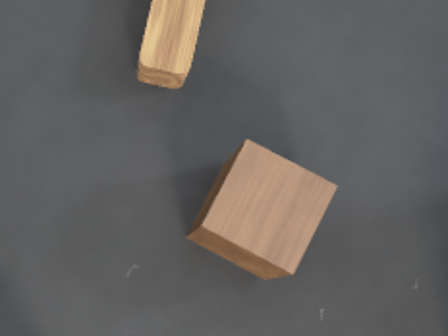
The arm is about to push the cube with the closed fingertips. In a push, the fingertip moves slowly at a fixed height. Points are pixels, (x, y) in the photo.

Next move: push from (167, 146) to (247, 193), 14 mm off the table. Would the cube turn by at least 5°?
Yes.
